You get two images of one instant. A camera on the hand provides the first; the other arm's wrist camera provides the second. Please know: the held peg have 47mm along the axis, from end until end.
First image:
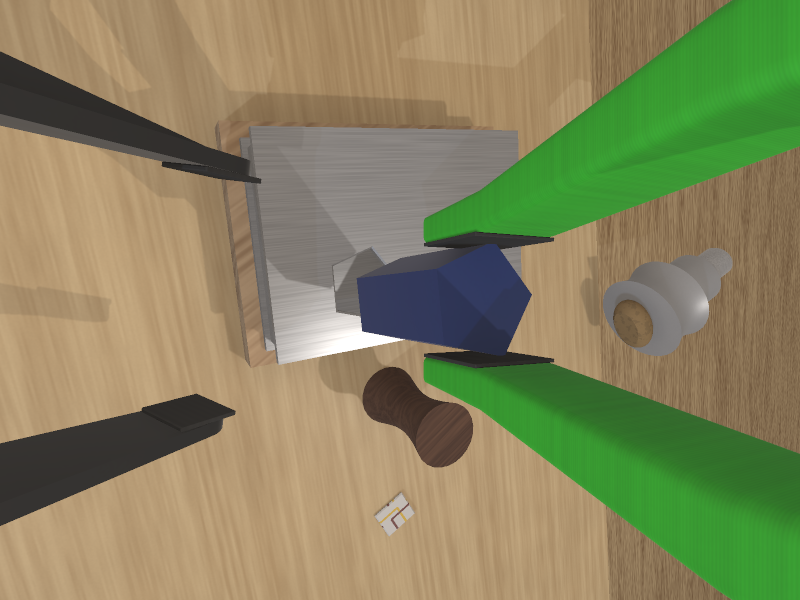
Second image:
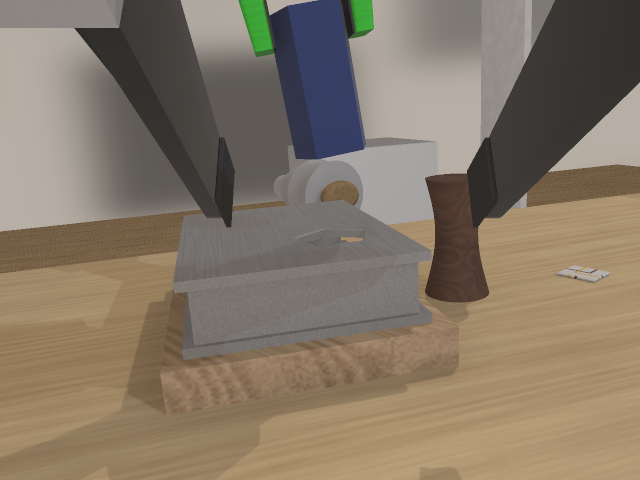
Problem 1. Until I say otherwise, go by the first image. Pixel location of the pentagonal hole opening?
[364, 284]

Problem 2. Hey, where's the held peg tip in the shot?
[392, 300]

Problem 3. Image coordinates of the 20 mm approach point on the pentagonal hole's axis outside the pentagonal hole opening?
[387, 290]

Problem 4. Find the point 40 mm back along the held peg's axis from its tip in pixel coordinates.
[466, 301]

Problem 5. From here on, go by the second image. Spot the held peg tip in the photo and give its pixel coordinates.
[333, 152]

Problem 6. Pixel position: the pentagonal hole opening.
[332, 235]

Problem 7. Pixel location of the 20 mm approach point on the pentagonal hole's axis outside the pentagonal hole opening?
[329, 180]

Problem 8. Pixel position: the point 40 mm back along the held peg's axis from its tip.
[311, 29]

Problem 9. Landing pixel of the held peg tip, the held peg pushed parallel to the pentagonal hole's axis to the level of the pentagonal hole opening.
[338, 237]

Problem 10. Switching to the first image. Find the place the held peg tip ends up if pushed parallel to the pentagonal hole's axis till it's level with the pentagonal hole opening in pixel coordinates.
[356, 290]

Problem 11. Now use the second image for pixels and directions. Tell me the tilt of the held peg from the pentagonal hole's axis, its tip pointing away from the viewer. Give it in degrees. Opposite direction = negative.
+2

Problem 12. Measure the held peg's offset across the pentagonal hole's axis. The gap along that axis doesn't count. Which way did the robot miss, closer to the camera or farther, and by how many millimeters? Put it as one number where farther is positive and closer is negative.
-2.8 mm

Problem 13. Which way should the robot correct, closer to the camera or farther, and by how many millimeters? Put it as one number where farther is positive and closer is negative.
+2.8 mm

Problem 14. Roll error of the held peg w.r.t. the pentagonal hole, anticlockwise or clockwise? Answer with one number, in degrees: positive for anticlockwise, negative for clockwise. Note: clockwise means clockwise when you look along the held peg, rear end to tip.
-2

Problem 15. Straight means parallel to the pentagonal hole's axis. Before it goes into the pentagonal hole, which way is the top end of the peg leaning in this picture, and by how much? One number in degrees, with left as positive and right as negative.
7°

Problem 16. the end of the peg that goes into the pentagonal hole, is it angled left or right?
right

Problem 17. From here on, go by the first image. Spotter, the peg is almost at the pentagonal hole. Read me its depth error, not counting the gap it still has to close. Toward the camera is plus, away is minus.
+2.4 mm

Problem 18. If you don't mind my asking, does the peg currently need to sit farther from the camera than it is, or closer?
farther
